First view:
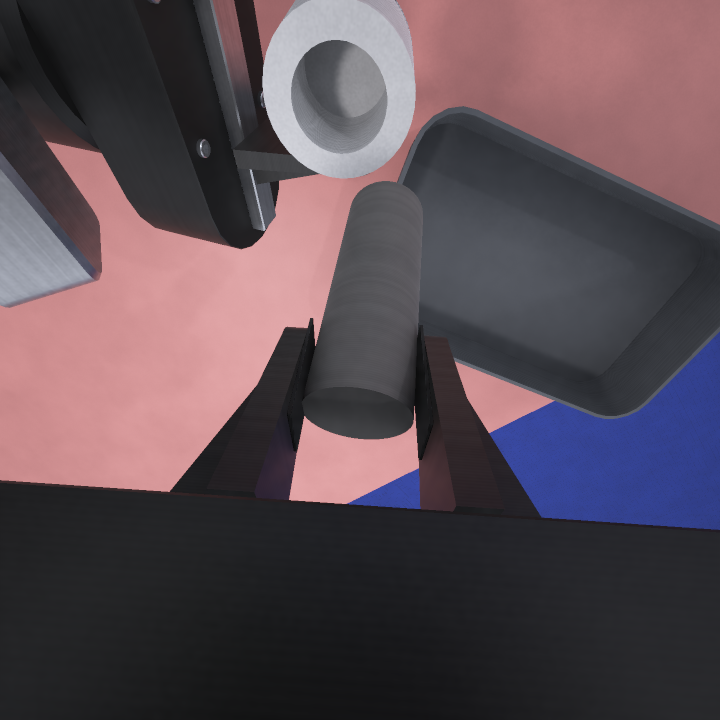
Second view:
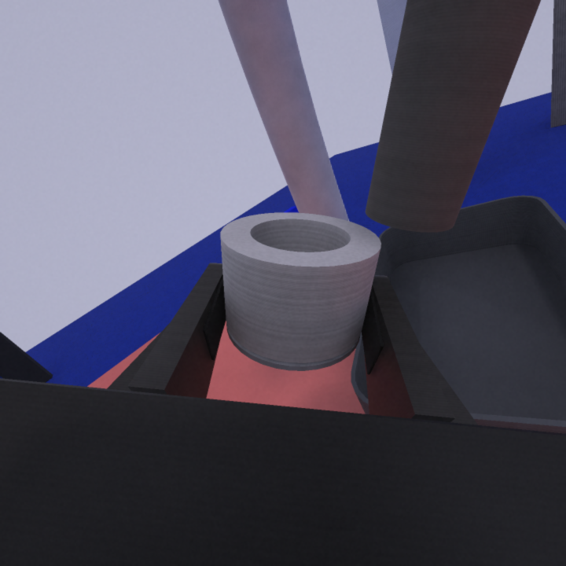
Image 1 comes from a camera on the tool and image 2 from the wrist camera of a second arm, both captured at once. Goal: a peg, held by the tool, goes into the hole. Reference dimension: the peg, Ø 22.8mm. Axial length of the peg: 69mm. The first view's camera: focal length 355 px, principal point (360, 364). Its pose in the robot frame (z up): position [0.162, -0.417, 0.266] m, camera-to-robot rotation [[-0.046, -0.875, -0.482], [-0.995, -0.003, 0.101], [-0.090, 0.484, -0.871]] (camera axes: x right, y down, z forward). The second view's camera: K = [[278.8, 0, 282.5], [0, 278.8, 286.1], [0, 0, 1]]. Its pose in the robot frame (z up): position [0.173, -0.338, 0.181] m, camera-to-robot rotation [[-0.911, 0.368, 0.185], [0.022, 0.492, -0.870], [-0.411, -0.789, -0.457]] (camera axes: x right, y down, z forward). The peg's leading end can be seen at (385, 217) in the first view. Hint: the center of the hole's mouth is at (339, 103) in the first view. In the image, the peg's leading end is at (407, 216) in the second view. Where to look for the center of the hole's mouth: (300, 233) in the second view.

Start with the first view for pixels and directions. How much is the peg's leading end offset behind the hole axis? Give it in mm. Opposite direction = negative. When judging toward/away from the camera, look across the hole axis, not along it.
+28.0
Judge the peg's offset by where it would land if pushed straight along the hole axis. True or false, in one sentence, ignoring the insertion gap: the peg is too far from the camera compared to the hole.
True, it is too far from the camera.
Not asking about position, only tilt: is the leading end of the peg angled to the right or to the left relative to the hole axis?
Right
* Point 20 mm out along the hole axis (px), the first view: (330, 141)
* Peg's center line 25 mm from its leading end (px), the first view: (378, 271)
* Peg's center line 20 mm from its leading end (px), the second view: (431, 133)
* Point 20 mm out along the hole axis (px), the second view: (307, 138)
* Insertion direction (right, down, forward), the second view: [-0.04, 0.87, 0.49]
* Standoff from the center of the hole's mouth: 2.2 mm
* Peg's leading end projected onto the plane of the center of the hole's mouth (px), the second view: (405, 224)
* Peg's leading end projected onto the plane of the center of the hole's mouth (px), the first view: (386, 213)
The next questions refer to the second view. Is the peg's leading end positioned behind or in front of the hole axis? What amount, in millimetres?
19.4 mm behind
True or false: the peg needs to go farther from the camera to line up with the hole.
False
